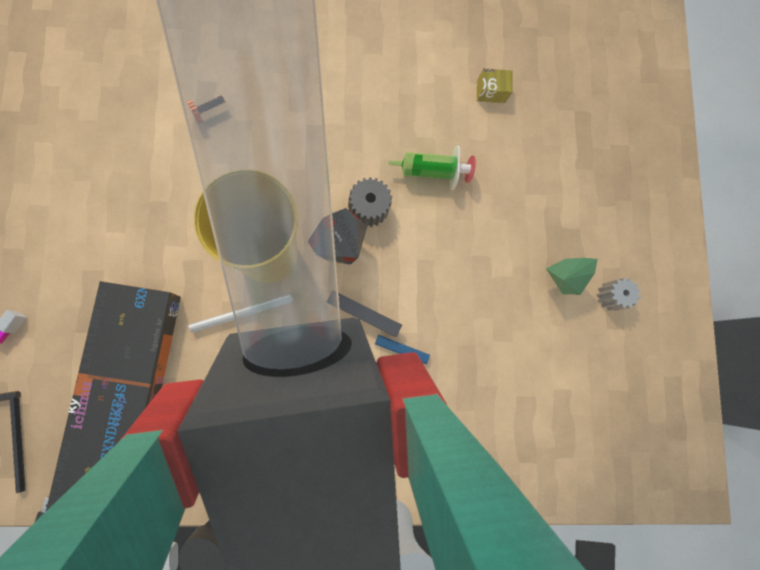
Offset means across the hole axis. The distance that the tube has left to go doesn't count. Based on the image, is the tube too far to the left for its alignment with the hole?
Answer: Yes
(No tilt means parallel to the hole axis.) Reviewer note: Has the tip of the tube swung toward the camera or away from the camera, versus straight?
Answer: The tip has swung 7° away from the camera.
